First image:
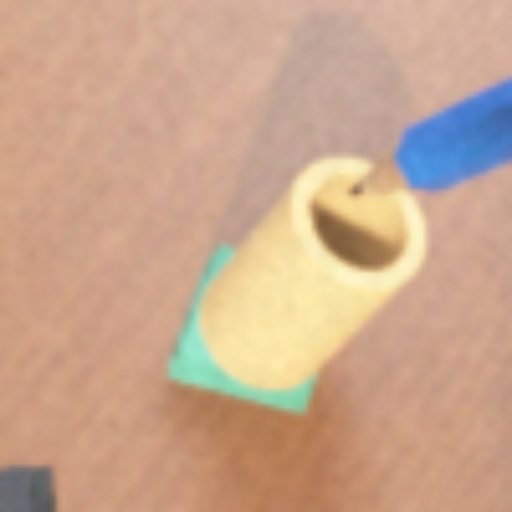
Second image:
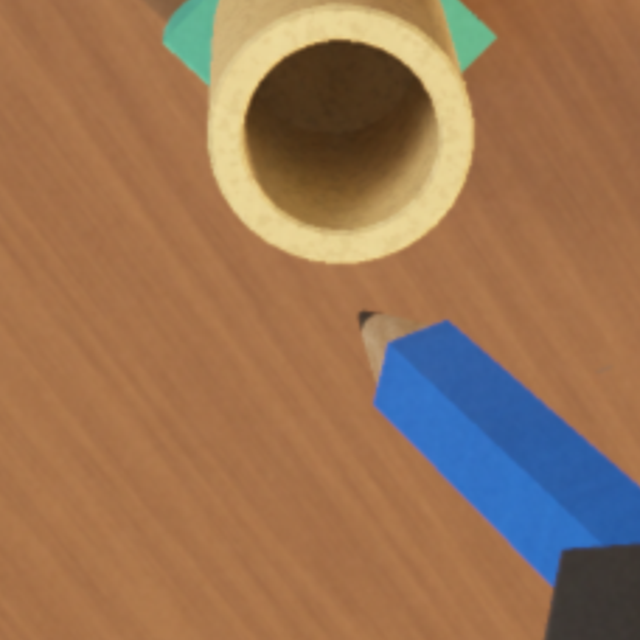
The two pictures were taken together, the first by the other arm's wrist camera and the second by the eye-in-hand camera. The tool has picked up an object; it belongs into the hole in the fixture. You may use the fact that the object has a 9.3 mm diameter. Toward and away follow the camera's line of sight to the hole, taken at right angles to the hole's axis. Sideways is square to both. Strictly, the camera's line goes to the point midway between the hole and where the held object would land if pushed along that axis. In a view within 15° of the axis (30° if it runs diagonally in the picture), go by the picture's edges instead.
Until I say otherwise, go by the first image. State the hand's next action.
Tilt the object's rear end 14° to the left and 6° further from the camera, pivoting on its leading end. Shift the object 0.0036 m to the right and 0.0097 m further from the camera. Then guide it straight in.
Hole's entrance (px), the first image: (360, 221)
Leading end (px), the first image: (351, 192)
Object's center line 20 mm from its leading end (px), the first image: (440, 152)
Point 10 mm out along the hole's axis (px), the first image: (393, 186)
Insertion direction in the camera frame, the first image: [-0.37, 0.40, 0.84]
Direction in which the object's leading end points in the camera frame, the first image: [-0.48, 0.16, 0.86]
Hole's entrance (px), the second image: (341, 137)
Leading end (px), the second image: (363, 316)
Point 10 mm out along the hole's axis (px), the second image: (345, 171)
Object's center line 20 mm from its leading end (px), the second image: (448, 396)
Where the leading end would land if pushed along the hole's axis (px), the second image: (357, 260)
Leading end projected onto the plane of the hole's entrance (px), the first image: (305, 243)
